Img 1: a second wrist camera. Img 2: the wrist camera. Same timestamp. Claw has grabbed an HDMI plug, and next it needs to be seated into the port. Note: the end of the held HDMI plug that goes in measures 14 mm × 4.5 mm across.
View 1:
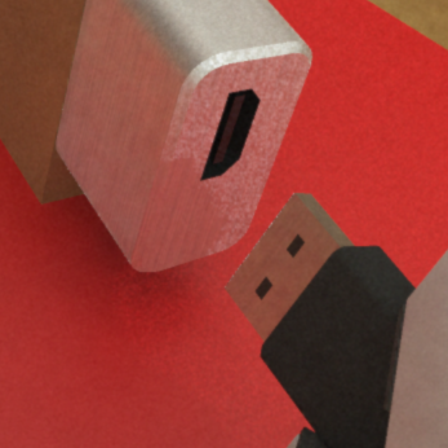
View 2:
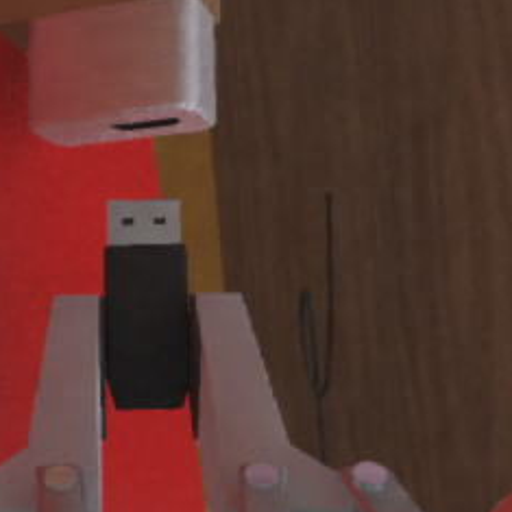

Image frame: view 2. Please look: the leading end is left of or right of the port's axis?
left
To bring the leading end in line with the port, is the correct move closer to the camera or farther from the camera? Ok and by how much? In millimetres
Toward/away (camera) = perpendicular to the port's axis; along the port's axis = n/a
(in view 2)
farther, 6 mm
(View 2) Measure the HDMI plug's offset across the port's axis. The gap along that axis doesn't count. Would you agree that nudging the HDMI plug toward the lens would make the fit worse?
Yes
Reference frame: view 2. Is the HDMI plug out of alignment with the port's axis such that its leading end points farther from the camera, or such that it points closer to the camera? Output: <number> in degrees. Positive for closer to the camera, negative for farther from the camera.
+0.5
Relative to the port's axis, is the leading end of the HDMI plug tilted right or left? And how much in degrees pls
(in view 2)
left, 1.2°
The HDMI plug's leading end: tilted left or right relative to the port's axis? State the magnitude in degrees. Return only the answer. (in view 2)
left, 1.2°
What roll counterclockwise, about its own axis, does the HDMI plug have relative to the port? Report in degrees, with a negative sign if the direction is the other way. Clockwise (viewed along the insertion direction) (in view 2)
-21.8
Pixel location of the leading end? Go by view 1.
(271, 239)
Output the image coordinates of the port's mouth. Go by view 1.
(232, 134)
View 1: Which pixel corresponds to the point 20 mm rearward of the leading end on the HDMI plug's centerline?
(379, 375)
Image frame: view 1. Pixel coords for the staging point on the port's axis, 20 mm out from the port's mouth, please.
(322, 249)
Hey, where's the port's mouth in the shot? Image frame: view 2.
(146, 124)
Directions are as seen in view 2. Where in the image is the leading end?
(142, 201)
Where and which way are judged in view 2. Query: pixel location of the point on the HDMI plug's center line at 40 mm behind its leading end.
(149, 408)
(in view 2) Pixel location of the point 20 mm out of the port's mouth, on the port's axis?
(147, 221)
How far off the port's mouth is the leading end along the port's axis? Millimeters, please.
17 mm
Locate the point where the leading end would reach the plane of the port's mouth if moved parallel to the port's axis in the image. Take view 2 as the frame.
(142, 116)
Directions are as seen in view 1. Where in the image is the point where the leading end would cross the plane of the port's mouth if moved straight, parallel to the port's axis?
(194, 136)
